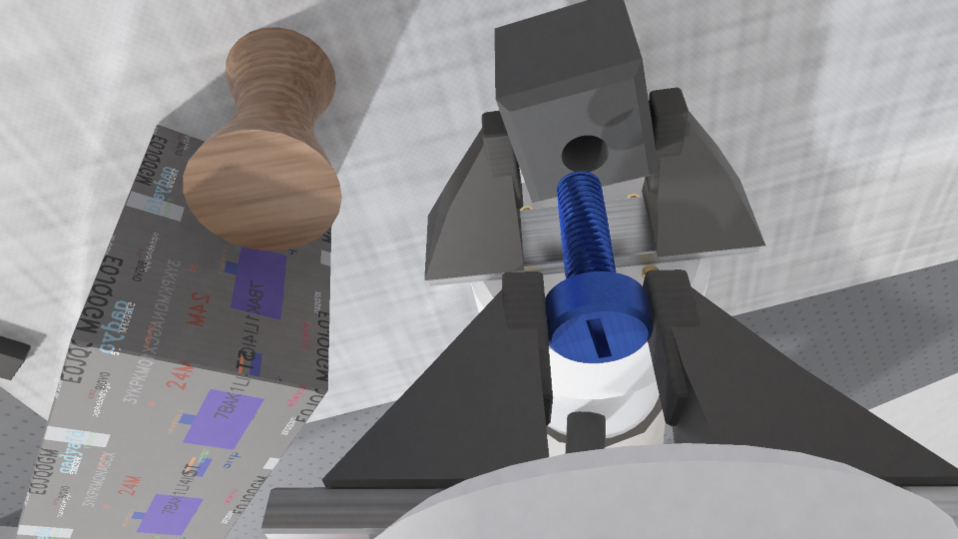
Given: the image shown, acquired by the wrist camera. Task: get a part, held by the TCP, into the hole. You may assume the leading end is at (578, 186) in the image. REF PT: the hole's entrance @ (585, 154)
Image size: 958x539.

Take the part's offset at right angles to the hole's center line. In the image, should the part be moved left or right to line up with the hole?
Right
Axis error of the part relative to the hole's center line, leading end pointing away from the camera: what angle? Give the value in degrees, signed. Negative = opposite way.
-2.3
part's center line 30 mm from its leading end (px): (593, 297)
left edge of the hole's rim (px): (561, 158)
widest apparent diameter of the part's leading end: 44 px
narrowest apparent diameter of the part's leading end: 32 px
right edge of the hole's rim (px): (608, 150)
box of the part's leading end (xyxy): [556, 170, 600, 202]
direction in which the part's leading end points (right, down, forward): [0.01, -0.77, 0.64]
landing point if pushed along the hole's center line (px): (574, 155)
